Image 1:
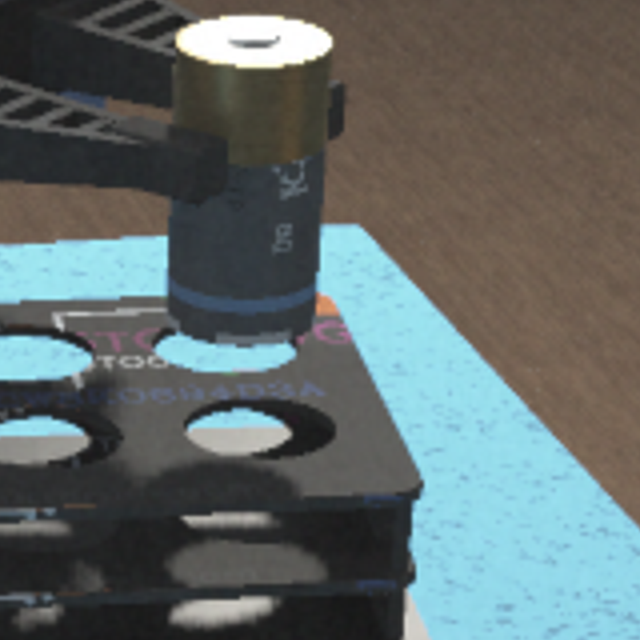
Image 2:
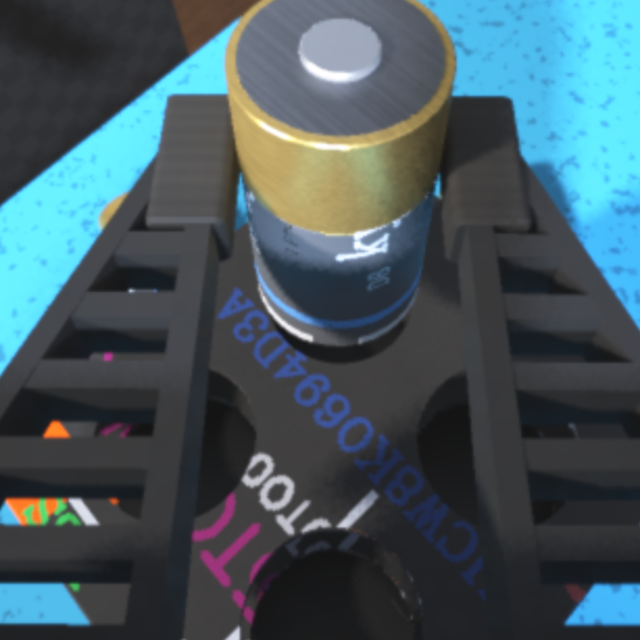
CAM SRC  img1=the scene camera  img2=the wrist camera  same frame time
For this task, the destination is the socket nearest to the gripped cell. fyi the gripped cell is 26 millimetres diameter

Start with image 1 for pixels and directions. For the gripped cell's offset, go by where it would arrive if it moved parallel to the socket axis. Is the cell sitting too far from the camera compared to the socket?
Yes
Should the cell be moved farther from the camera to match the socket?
No
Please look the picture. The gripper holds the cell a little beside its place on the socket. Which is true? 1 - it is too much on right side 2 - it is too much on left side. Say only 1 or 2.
2
